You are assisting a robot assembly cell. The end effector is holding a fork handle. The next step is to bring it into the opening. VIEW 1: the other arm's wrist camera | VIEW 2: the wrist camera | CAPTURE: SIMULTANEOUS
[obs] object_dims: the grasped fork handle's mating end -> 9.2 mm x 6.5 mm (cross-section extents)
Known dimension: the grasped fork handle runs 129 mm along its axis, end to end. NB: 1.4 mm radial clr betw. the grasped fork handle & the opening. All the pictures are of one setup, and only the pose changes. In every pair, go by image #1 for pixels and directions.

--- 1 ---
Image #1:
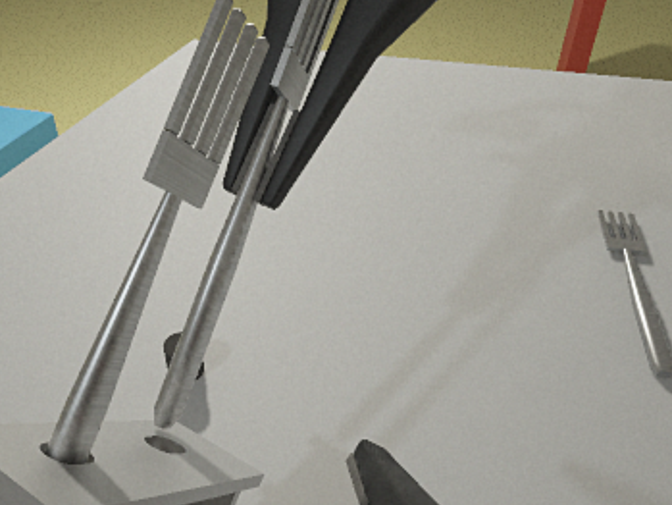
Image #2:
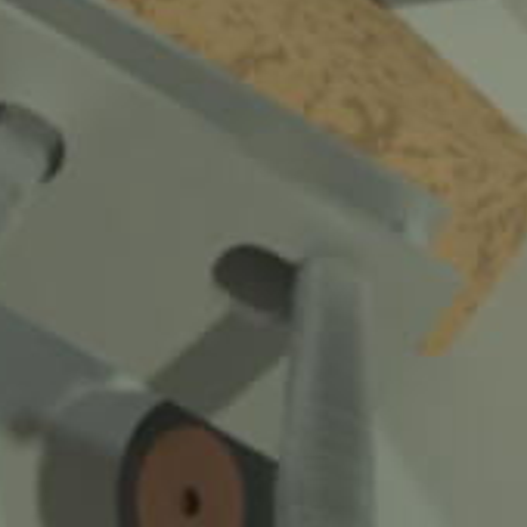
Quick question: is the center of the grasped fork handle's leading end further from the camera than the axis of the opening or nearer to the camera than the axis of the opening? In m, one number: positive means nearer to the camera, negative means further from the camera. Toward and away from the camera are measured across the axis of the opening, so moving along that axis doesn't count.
-0.009
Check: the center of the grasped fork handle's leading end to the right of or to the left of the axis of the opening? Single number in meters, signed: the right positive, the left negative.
-0.003
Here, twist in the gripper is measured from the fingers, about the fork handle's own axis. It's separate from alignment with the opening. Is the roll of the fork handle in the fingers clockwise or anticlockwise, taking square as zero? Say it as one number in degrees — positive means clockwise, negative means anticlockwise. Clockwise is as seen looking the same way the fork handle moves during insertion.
-5.0
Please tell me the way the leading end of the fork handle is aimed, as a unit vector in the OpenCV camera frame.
[-0.35, 0.94, 0.02]

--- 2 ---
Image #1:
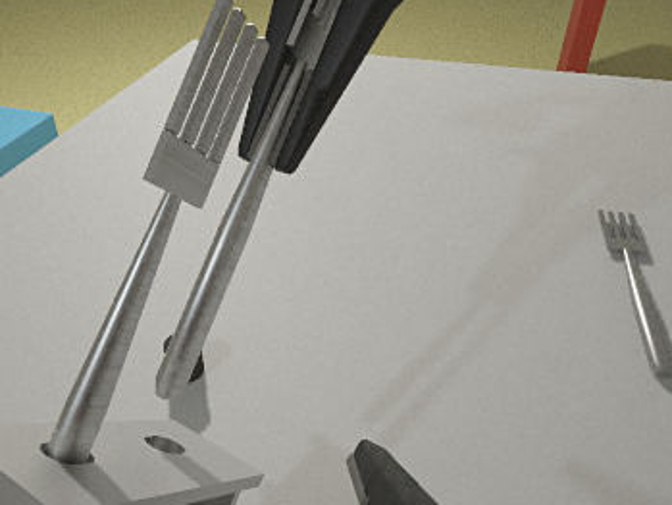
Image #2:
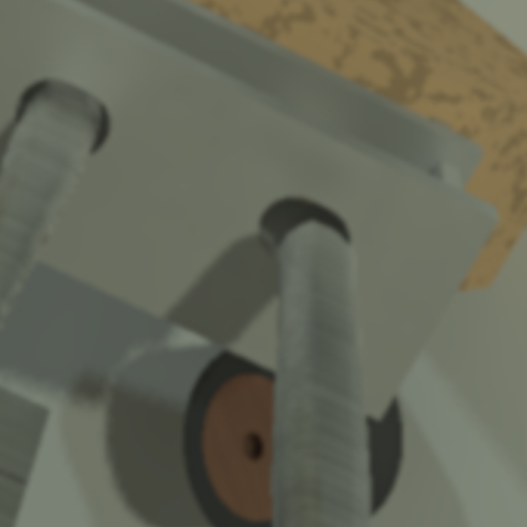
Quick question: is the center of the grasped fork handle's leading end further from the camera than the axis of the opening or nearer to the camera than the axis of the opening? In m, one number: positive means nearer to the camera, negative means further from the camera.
-0.002
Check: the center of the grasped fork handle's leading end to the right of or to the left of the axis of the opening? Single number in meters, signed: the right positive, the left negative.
-0.005
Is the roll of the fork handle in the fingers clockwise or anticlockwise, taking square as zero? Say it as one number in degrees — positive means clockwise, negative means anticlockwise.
0.0
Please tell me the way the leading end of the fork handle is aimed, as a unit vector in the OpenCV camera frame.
[-0.39, 0.92, -0.01]

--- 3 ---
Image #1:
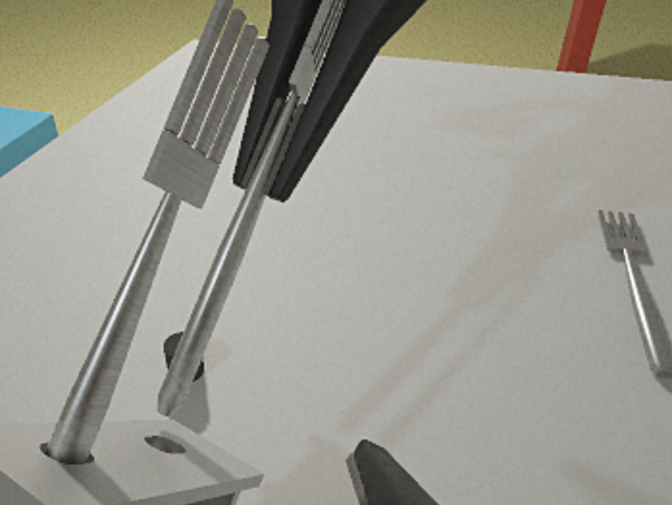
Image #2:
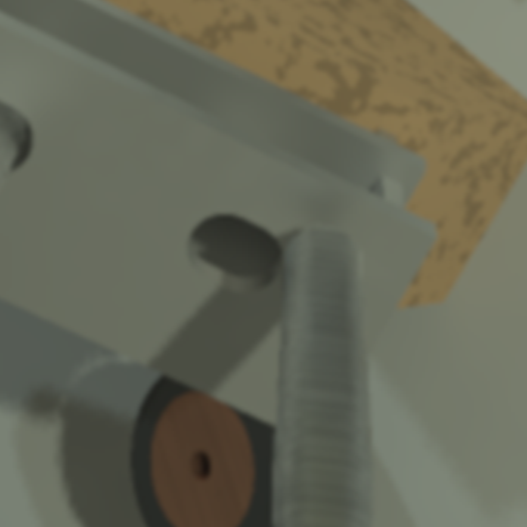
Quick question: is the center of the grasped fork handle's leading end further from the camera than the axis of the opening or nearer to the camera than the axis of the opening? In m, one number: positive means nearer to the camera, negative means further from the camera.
-0.011
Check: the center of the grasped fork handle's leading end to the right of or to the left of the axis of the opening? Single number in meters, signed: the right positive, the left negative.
-0.003
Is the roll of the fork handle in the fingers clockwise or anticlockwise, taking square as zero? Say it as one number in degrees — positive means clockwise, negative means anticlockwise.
-19.0
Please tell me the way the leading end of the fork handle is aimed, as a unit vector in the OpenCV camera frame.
[-0.38, 0.92, 0.01]
